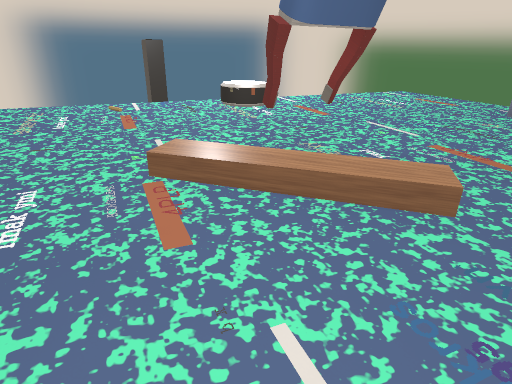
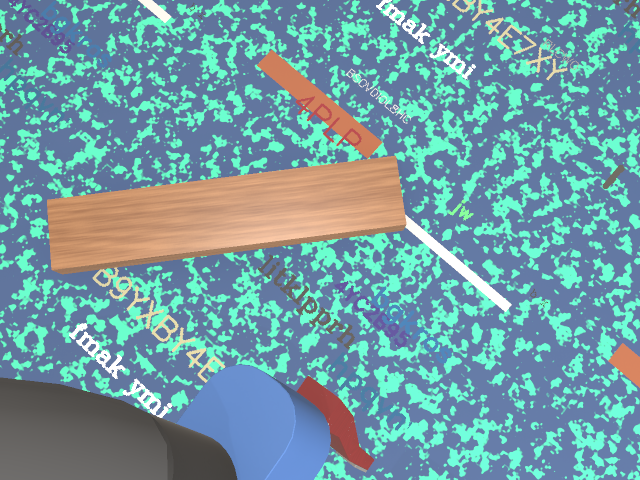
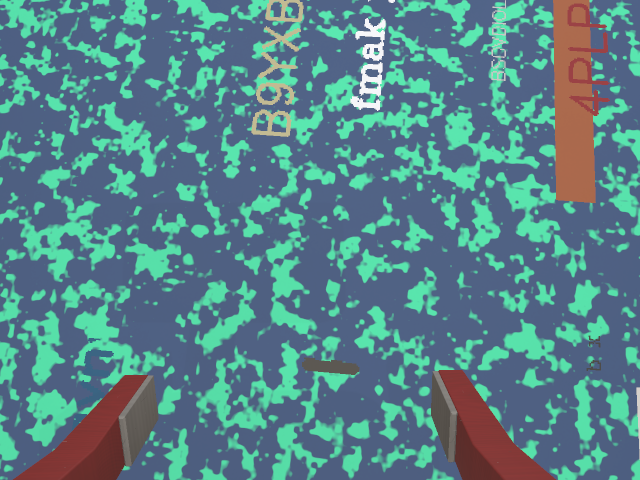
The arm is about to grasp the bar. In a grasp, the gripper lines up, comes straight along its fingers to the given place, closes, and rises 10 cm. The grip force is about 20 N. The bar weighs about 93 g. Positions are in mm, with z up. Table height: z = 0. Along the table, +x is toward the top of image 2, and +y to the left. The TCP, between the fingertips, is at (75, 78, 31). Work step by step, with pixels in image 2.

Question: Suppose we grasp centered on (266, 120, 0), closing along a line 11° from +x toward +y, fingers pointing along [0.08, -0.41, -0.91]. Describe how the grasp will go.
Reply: Open fingertips: (236, 124) and (258, 240)
Their height above the table: 0 mm
Way in: a finger hits the bar at (230, 247).
Answer: A finger hits the bar on the way in.
